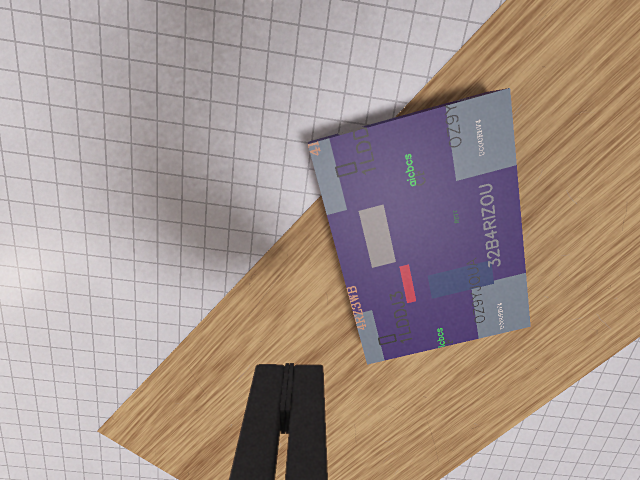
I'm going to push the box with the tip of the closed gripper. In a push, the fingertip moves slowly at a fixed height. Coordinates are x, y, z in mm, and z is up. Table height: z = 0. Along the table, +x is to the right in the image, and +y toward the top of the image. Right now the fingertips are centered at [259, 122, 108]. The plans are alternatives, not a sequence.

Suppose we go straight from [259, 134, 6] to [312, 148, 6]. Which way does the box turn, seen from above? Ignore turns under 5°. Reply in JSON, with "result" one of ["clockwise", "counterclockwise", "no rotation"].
{"result": "no rotation"}

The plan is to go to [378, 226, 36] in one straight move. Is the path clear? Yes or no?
Yes

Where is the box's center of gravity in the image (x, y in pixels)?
[423, 237]
